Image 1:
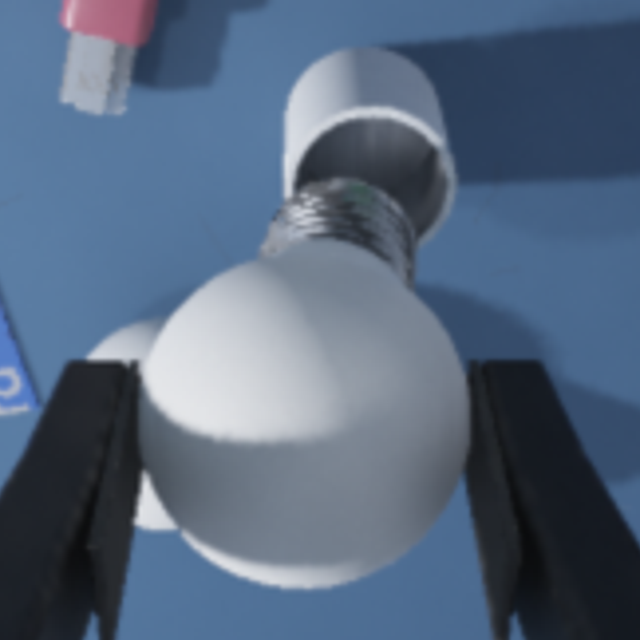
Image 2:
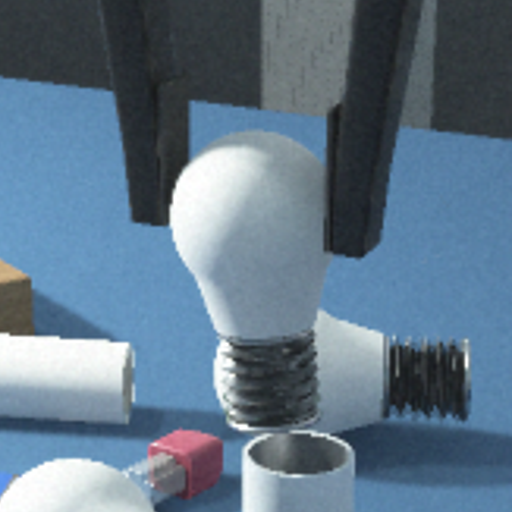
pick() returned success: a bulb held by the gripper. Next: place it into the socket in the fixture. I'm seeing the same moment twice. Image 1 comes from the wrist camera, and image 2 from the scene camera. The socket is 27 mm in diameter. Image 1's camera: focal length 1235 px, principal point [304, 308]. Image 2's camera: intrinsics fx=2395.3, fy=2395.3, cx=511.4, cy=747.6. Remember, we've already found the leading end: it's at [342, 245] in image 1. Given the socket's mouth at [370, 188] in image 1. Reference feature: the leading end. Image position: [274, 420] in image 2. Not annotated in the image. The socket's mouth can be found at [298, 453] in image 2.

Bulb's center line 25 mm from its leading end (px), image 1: [326, 315]
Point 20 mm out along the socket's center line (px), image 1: [375, 241]
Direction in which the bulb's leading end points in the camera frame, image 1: [0.12, -0.46, 0.88]
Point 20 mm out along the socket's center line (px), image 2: [300, 383]
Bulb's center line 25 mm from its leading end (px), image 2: [266, 328]
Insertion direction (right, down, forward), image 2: [-0.06, 0.86, 0.51]
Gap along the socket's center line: 10.8 mm
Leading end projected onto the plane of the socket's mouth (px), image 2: [273, 458]
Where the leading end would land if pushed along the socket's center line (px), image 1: [340, 216]
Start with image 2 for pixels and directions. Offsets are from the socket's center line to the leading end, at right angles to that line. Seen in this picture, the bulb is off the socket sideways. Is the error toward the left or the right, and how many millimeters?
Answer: Toward the left, 6.7 mm
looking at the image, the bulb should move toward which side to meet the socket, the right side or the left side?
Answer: the right side
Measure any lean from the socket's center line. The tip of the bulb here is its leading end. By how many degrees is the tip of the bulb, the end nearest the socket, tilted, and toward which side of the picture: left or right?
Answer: 5° to the right
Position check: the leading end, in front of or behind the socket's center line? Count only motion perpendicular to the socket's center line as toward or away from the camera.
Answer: In front
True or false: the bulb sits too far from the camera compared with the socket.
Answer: False
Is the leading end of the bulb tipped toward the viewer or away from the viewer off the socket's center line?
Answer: Toward
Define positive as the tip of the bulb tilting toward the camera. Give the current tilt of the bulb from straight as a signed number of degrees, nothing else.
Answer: 5
